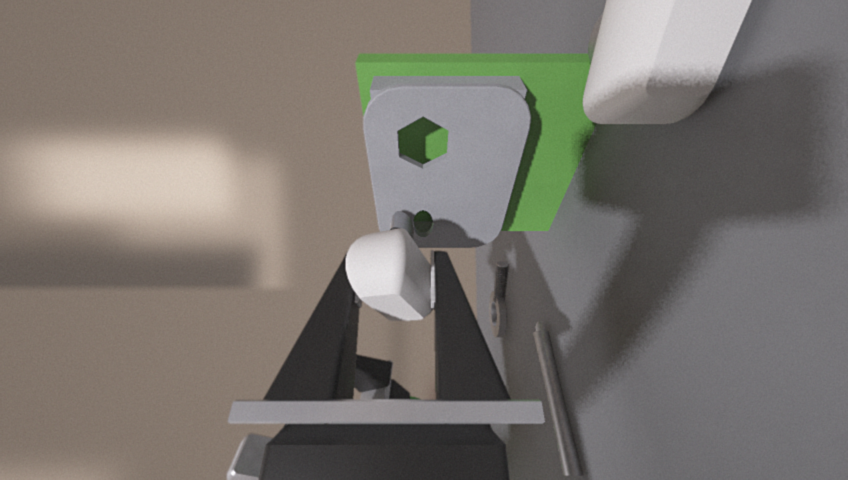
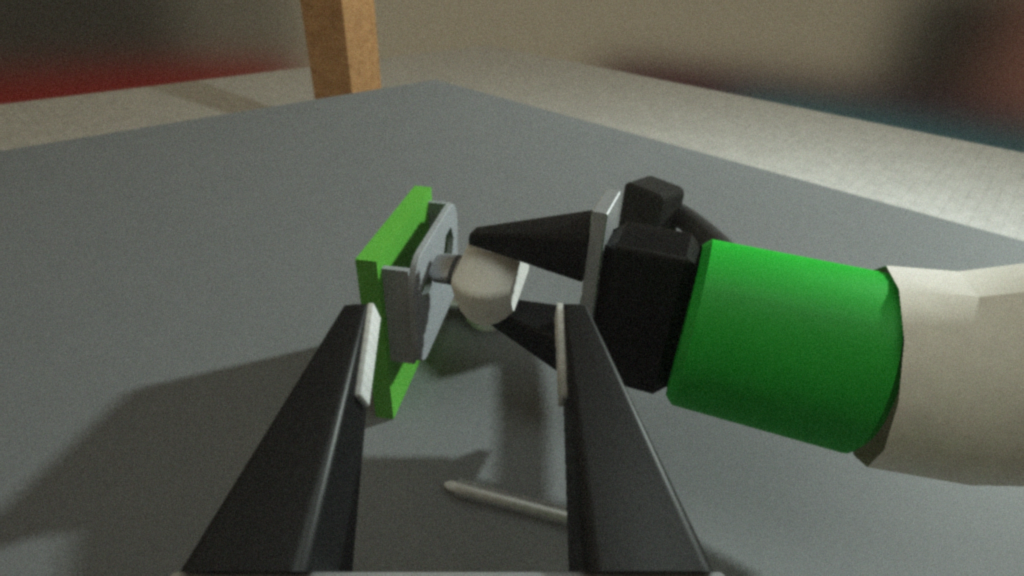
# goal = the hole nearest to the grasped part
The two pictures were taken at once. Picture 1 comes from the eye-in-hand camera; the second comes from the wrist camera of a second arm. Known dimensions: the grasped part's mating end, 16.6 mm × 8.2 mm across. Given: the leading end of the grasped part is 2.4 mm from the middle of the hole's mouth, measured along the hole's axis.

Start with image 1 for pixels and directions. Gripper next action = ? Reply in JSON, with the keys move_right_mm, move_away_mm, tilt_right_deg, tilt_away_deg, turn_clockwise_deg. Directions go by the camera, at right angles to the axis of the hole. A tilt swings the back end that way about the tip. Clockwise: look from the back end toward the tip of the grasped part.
{"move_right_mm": 9.0, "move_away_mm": 4.6, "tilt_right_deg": 3, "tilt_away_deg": -9, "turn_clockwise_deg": 20}

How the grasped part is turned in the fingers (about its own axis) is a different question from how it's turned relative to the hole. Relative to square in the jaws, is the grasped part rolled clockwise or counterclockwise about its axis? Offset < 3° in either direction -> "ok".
Counterclockwise
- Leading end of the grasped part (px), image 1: (403, 220)
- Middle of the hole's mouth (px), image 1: (423, 224)
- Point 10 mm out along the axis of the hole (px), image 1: (423, 240)
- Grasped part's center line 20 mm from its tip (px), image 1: (399, 259)
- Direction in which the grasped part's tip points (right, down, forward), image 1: [0.05, -0.84, 0.54]
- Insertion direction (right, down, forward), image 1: [0.00, -0.75, 0.66]
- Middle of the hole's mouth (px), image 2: (427, 287)
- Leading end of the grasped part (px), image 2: (434, 266)
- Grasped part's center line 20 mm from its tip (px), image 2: (474, 272)
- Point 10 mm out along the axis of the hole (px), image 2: (448, 290)
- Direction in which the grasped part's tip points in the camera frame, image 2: [-0.95, -0.15, 0.26]
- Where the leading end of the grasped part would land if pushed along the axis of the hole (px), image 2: (429, 266)
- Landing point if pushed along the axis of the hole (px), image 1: (403, 216)
